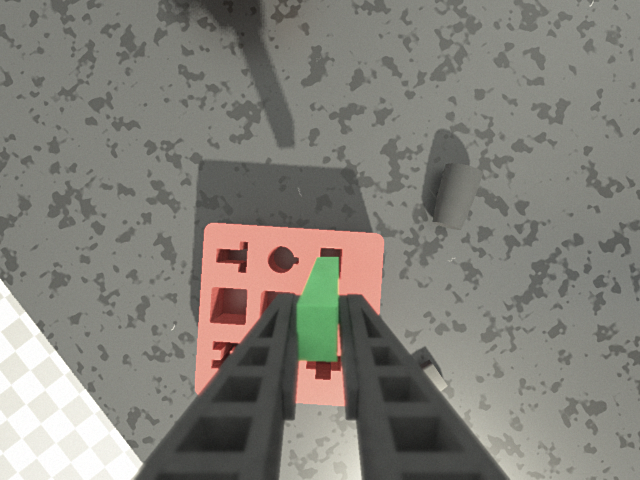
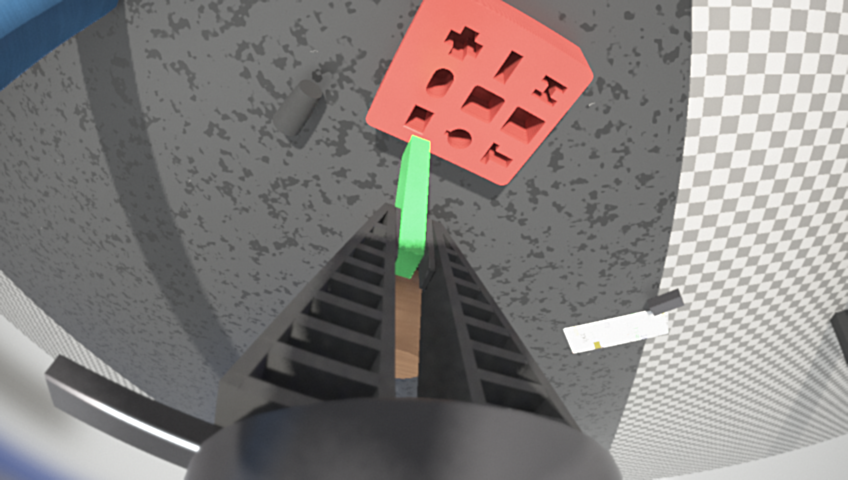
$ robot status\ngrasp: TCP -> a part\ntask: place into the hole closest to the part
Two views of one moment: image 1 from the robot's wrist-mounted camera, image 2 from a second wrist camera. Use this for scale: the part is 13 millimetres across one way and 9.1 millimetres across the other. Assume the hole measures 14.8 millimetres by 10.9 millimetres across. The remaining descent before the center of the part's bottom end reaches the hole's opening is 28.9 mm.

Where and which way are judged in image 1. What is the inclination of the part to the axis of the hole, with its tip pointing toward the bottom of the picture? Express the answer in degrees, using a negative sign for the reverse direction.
-5

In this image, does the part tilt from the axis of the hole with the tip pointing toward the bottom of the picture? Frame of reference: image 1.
no

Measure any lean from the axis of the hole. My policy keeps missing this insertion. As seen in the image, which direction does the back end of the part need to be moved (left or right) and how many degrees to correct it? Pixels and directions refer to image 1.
Right, 2 degrees

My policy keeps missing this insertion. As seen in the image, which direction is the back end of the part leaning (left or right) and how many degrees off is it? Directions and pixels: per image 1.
Left, 2 degrees

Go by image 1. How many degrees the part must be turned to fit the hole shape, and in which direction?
4° clockwise

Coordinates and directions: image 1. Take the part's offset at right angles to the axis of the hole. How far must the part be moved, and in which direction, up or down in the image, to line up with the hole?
1.9 mm up

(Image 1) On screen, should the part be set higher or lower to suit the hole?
higher

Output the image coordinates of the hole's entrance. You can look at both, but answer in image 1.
[330, 262]

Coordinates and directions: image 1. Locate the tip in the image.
[327, 272]

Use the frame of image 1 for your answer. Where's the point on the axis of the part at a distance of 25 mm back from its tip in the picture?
[325, 284]

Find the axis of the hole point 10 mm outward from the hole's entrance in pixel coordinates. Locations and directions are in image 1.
[330, 264]

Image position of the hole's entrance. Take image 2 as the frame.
[418, 119]

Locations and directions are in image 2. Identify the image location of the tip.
[416, 148]

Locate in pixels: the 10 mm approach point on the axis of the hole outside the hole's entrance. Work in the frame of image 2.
[416, 129]

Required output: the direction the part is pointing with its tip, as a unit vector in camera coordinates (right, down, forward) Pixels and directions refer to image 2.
[0.04, -0.68, 0.73]

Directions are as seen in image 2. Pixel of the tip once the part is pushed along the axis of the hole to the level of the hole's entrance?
[422, 118]

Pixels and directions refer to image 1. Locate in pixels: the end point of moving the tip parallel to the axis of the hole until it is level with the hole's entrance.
[327, 266]
